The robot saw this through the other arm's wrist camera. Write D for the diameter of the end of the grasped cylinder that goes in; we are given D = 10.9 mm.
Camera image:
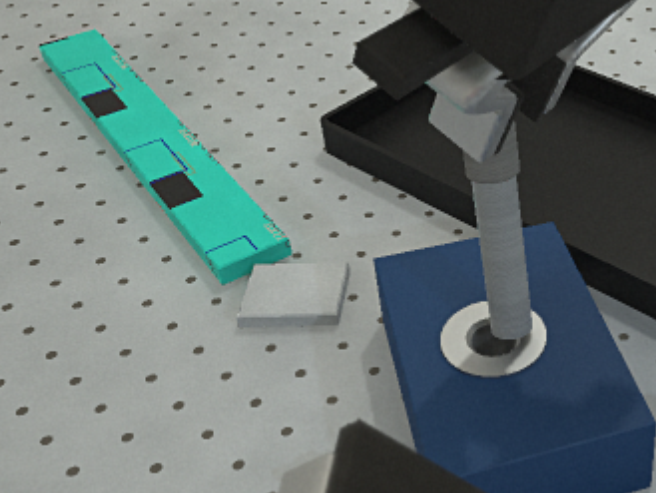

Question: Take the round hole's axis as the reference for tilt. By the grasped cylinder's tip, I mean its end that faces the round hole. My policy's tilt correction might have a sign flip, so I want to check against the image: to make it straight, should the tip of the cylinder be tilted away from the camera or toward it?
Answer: The tip should be tilted away from the camera.
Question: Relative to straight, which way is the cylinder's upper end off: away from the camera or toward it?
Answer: Its upper end is off away from the camera.
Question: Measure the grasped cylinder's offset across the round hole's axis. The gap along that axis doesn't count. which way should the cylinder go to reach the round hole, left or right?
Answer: left
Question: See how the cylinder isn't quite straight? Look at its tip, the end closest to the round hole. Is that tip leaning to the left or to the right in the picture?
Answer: Right
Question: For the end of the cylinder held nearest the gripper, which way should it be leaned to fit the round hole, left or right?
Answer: right
